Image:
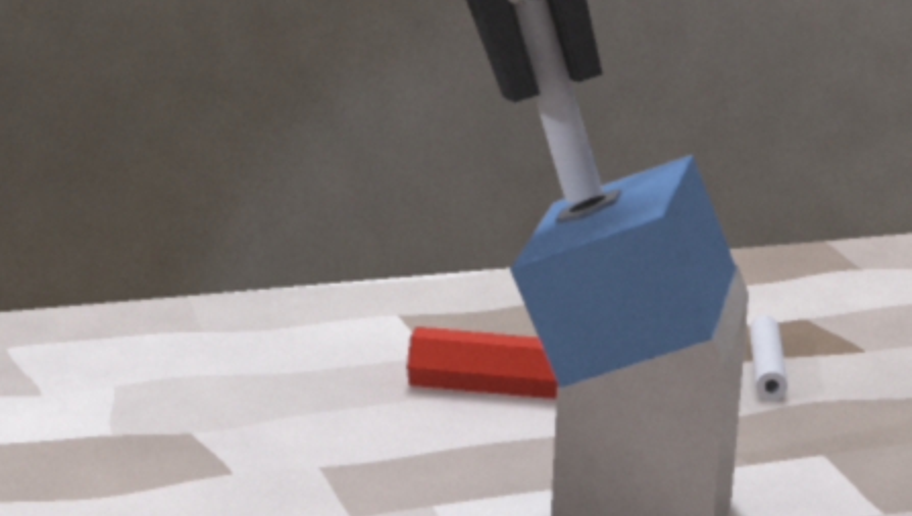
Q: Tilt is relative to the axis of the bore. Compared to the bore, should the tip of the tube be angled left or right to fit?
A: Right.

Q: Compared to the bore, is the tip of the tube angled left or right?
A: Left.
